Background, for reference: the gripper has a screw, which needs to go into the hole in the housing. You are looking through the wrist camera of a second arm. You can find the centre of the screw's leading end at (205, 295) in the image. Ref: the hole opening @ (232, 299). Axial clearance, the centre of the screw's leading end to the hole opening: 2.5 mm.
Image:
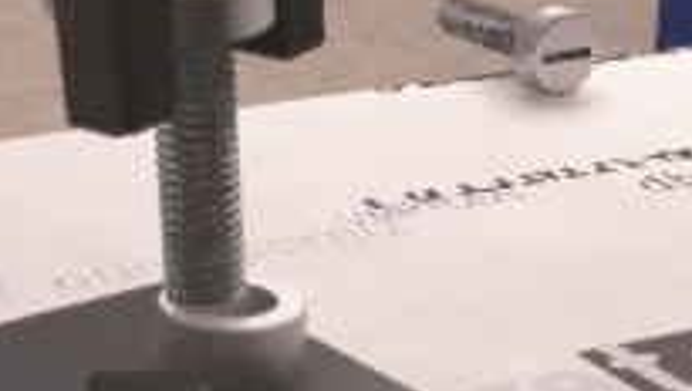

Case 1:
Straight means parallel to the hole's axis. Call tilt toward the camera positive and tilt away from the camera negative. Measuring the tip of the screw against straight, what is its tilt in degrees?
-4.2°
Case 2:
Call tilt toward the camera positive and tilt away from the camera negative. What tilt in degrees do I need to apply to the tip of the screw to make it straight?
+4.2°
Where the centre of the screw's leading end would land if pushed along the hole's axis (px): (205, 312)
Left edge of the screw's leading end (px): (165, 296)
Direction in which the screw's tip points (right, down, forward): [0.09, 0.94, 0.32]
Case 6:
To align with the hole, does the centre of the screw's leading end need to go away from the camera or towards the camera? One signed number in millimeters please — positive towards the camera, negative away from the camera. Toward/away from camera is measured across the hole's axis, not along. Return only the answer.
-5.0
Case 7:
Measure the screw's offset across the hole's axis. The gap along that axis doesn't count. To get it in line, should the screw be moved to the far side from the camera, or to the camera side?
To the far side from the camera, 5.0 mm.
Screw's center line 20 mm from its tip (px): (198, 166)
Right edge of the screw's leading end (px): (246, 294)
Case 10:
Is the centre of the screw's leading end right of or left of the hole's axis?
Left
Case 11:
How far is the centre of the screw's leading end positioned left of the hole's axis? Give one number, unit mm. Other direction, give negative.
+3.8
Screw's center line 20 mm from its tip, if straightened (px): (207, 162)
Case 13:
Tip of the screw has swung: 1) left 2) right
2
